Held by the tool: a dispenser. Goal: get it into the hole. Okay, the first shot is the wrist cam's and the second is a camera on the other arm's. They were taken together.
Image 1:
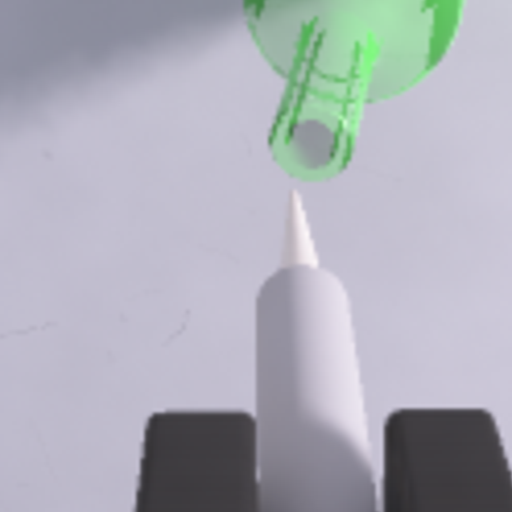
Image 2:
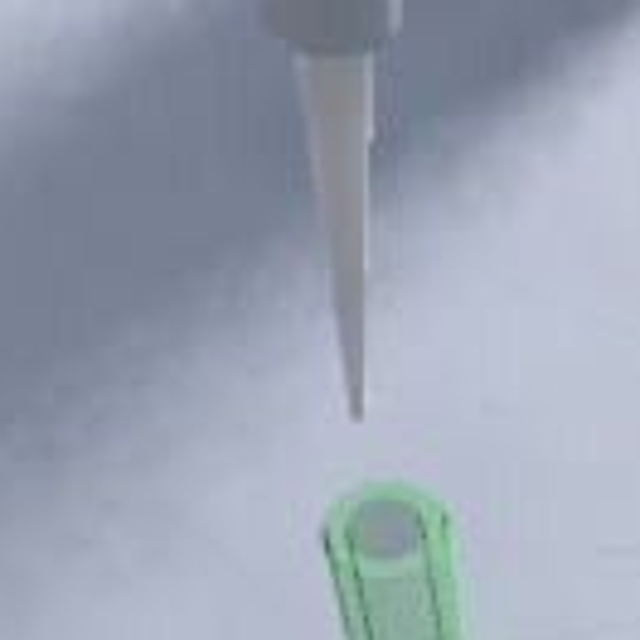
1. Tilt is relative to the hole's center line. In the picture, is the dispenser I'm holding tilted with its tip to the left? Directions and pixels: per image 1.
Yes
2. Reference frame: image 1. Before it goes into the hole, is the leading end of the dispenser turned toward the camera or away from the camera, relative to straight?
away
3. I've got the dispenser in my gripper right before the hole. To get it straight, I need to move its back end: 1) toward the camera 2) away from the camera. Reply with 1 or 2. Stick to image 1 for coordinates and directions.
2
